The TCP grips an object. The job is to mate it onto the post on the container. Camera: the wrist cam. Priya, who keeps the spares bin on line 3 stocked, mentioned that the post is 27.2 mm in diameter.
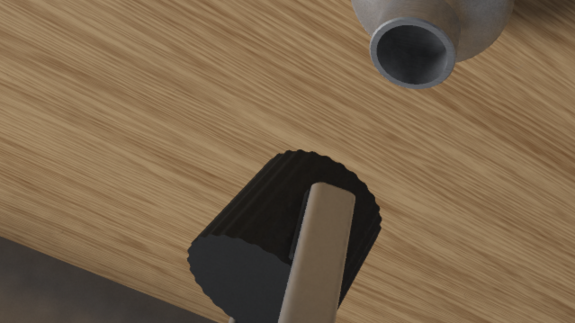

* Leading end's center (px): [321, 202]
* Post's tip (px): [411, 56]
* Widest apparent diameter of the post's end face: 85 px
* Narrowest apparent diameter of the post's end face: 68 px
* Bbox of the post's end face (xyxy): [370, 19, 453, 88]
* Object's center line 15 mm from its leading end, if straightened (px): [300, 254]
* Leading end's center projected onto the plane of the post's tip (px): [366, 90]
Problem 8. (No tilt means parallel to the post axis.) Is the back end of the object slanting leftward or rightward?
It slants leftward.
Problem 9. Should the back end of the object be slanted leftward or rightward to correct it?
It should be slanted rightward.
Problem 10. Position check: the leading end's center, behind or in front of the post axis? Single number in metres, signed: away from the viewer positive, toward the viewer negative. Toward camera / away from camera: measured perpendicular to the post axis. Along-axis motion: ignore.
0.0197
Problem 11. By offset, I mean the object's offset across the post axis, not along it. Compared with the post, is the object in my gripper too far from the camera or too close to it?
It's too far from the camera.
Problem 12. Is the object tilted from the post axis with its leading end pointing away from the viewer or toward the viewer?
Away
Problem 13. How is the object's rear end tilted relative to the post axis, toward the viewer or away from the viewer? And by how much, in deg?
Toward, 2°
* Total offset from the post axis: 0.0221 m
